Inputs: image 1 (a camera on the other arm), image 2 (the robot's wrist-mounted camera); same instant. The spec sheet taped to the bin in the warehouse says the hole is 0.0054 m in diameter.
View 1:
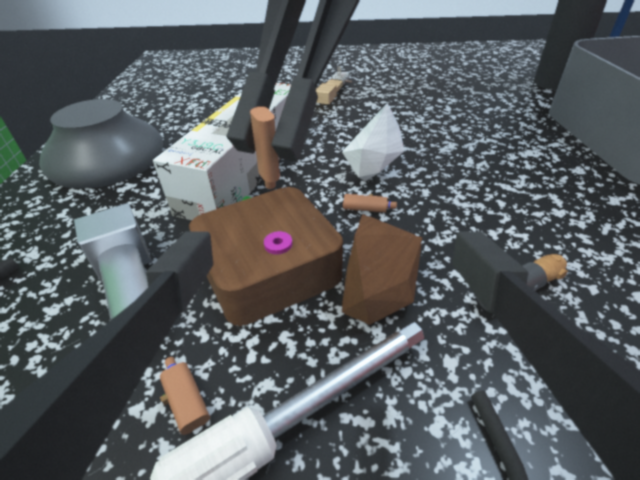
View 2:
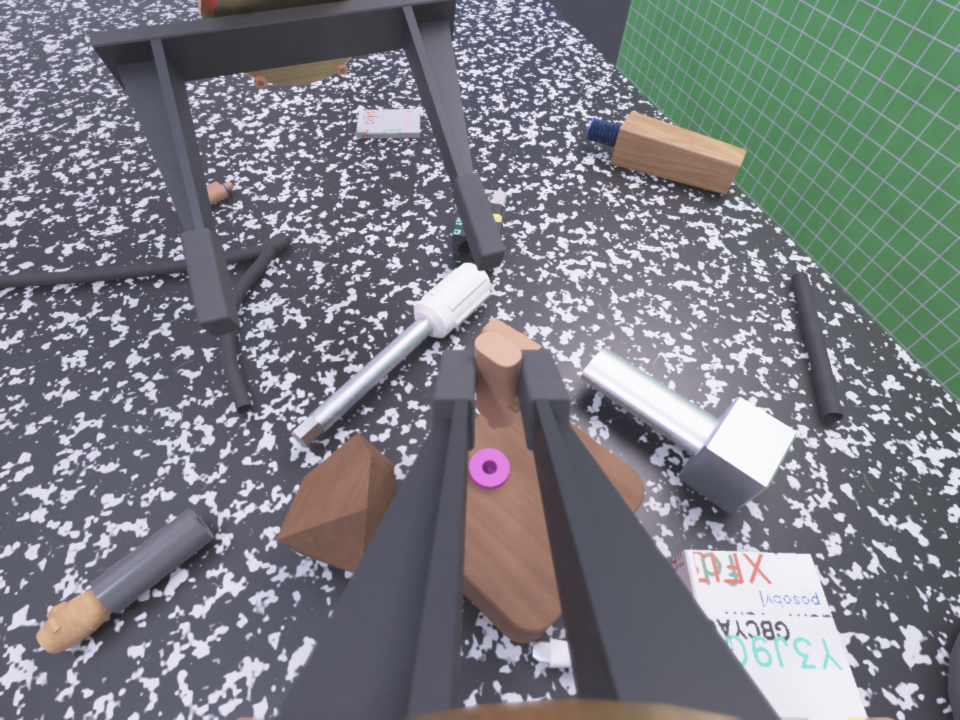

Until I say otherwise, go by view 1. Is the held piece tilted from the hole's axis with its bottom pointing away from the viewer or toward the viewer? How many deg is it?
away, 3 deg
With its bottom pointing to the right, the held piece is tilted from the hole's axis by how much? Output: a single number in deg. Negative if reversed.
-1
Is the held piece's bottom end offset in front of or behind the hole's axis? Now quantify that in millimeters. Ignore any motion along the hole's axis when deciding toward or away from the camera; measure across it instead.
behind, 0.2 mm
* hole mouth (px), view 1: [277, 240]
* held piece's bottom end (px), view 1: [270, 185]
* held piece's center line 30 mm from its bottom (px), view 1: [263, 127]
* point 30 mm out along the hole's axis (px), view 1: [271, 193]
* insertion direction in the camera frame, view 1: [0.03, 0.75, 0.67]
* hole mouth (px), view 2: [489, 467]
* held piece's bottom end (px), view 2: [495, 422]
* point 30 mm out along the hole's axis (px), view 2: [494, 428]
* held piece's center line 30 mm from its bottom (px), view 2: [497, 363]
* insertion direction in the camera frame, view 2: [-0.03, 0.58, 0.81]
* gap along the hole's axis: 34.0 mm
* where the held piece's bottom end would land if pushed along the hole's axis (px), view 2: [489, 467]
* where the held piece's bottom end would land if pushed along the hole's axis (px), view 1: [277, 240]
